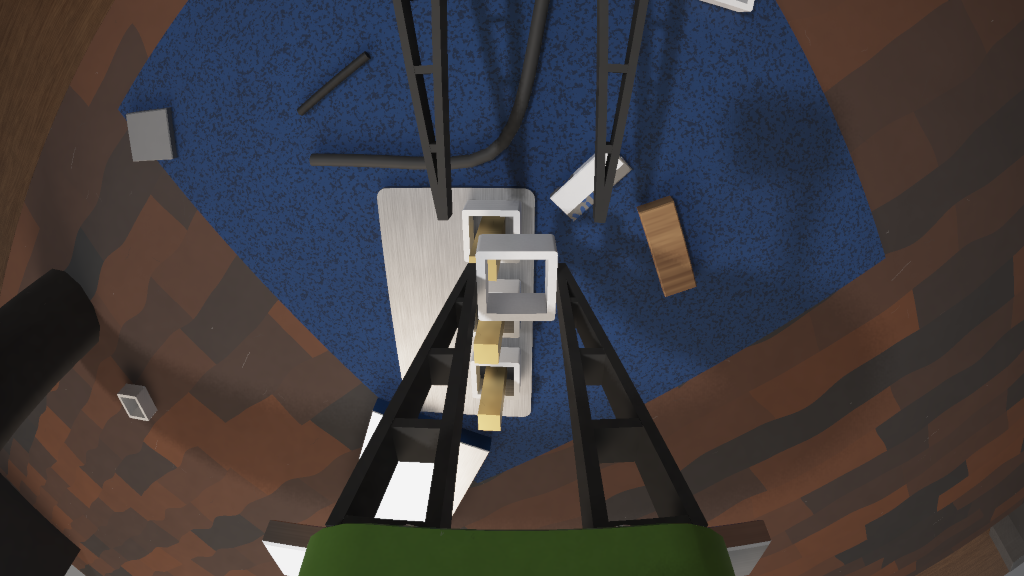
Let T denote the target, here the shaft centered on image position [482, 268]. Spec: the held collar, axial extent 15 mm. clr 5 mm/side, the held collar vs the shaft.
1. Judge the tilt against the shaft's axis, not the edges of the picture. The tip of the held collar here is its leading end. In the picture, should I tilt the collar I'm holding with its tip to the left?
No
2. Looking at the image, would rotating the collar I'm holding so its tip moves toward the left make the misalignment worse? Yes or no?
Yes
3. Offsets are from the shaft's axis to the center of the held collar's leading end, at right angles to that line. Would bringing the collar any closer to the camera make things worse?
Yes
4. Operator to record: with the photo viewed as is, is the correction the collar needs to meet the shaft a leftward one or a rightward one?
Leftward
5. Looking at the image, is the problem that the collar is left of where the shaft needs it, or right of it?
It's right of it.
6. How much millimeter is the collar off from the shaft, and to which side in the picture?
13.1 mm to the right
